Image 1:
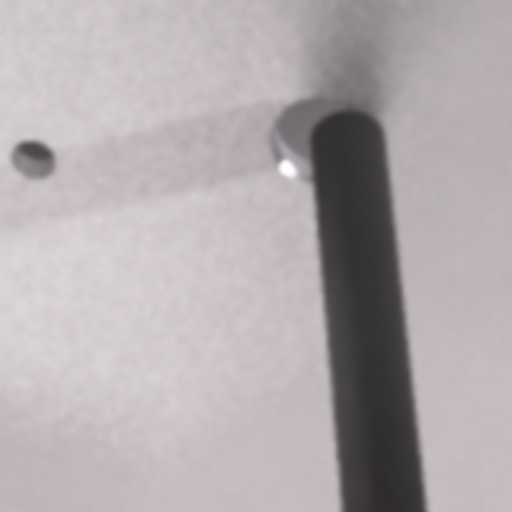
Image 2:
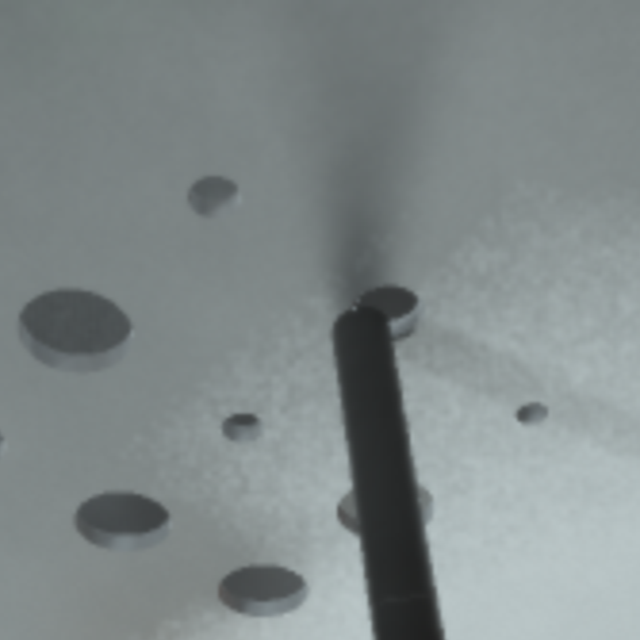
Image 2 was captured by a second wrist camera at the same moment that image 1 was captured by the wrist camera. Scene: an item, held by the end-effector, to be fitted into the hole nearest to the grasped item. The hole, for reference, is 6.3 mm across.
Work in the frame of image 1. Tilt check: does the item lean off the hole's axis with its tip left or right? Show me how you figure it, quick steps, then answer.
Tip at [347, 137]
30 mm back along its center line: [381, 483]
If it were straight, that would be at [348, 434]
The difference has a component of 34.4 px right
At about 16.36 px/mm, that's 34.4 / 16.36 = 2.1 mm
Its tail end leans asin(2.1 / 30) = 4° that way, so its tip points left
Final answer: Left

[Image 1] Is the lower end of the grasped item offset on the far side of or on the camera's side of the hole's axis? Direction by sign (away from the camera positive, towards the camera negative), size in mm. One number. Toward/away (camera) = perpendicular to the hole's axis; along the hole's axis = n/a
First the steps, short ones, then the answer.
Image 1: tip at [347, 137], hole at [320, 141]
Image 2: tip at [360, 328], hole at [386, 315]
Let g be the gap along the axis, d the offset away from image 1's camera, and s the offset to the right in image 1
s ≈ 1.9 mm
In image 1 it looks -0.3 mm out along the axis: 0.55 g + 0.83 d - 0.01 s = -0.3
In image 2 it looks 1.0 mm out along the axis: 0.71 g - 0.42 d - 0.56 s = 1.0
Solving: g = 1.9 mm, d = -1.6 mm
Final answer: -1.6

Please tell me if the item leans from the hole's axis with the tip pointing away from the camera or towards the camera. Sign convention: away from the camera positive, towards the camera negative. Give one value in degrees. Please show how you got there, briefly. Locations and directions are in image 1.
If it were straight, the item would be seen about 34° from end-on
It's seen about 42° from end-on
Its tail end leans 42 - 34 = 8° away from the camera, so its tip points towards the camera
Final answer: -8

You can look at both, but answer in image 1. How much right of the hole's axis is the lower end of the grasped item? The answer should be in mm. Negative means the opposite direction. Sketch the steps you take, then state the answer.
Tip at [347, 137], hole at [320, 141]
Gap along the axis ≈ 1.9 mm
Pushed straight in, it lands at [347, 121]
Its miss has a component of 27.1 px right
Scale that way ≈ 14.31 px/mm
Offset = 27.1 / 14.31 = 1.9 mm
Final answer: 1.9

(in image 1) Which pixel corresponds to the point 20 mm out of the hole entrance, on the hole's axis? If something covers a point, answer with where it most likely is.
[318, 327]

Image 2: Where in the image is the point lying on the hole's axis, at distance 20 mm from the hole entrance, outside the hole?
[397, 489]

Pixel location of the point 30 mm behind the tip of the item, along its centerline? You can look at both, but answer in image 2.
[398, 569]

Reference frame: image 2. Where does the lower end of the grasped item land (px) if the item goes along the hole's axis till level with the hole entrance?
[359, 313]
